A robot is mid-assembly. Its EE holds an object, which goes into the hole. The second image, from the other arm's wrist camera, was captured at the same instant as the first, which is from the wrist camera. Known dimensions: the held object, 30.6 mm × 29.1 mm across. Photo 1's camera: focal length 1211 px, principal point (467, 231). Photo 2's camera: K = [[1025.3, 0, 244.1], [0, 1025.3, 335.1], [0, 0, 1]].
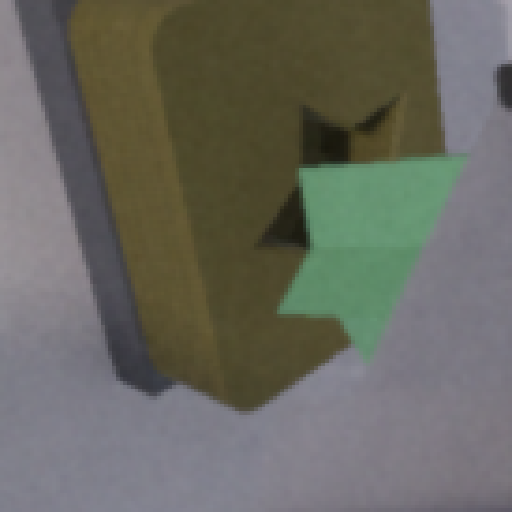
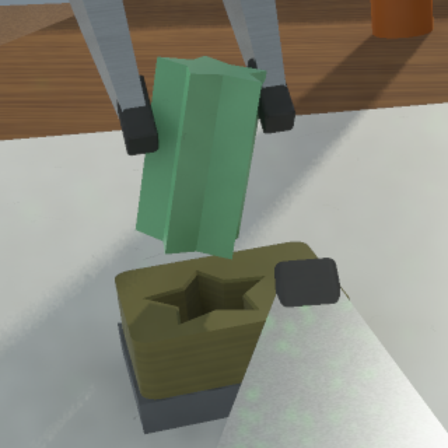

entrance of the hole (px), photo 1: (347, 195)
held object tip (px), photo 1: (361, 258)
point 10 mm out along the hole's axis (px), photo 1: (397, 210)
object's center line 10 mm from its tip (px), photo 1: (412, 258)
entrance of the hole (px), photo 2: (208, 294)
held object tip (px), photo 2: (190, 240)
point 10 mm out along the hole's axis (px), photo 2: (204, 262)
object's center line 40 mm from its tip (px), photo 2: (211, 101)
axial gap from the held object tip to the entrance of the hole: 13 mm
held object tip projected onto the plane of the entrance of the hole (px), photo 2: (195, 281)
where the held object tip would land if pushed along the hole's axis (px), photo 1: (296, 236)
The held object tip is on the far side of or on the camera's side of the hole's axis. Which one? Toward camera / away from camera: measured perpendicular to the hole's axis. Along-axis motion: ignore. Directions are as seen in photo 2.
far side
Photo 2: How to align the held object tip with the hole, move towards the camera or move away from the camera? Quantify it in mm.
towards, 11 mm
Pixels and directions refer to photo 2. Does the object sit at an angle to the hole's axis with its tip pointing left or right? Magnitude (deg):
left, 15°
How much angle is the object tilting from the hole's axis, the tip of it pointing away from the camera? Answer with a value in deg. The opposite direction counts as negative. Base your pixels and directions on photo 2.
-1
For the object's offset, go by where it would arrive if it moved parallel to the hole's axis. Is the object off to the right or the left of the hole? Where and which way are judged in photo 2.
It's off to the left.
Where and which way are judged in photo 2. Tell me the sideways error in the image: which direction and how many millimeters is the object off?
Left, 3 mm
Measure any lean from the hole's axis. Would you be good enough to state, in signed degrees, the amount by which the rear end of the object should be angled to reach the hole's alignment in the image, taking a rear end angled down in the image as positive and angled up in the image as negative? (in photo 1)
+13°
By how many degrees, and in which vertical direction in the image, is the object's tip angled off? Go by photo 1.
13° down
